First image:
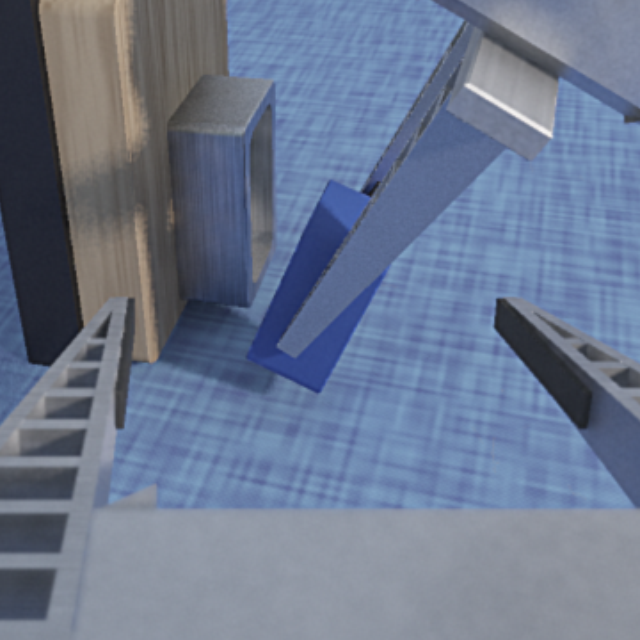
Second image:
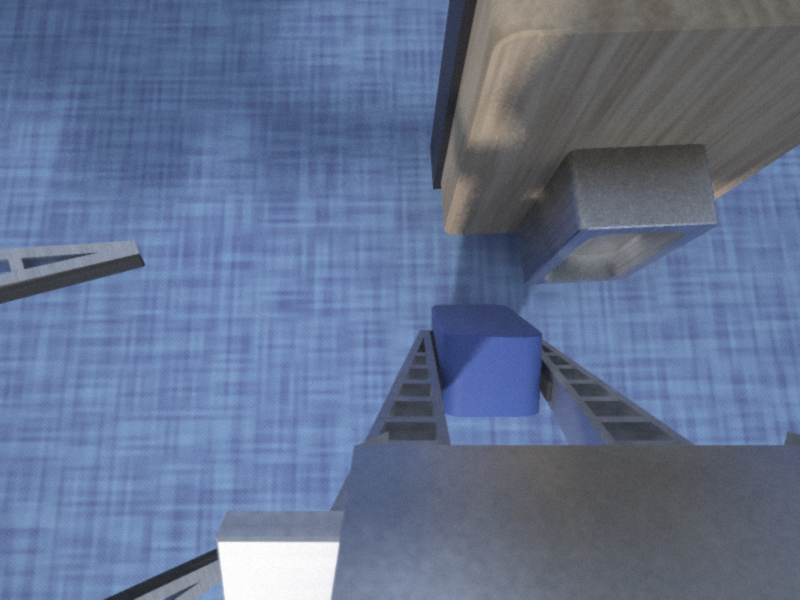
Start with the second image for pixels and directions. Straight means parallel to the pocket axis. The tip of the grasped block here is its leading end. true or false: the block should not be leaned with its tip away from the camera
false
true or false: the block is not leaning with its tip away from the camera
true
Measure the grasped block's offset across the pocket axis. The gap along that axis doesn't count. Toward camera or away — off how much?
13.1 mm toward the camera.
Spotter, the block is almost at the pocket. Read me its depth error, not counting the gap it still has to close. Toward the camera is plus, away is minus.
+13.1 mm
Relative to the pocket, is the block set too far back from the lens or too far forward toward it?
Too far forward toward the lens, 13.1 mm.
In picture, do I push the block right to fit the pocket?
Yes
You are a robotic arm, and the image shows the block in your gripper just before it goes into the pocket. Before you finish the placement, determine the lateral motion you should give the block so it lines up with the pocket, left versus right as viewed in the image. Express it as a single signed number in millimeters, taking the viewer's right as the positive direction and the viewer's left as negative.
+36.9 mm
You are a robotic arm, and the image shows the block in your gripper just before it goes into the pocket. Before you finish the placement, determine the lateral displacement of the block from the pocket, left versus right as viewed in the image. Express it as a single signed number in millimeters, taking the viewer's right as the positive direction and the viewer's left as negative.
-36.9 mm
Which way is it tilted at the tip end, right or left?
right
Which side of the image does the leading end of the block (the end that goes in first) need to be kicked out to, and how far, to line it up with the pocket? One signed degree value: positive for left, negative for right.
8°
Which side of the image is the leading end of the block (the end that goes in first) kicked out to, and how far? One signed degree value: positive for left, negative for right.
-8°
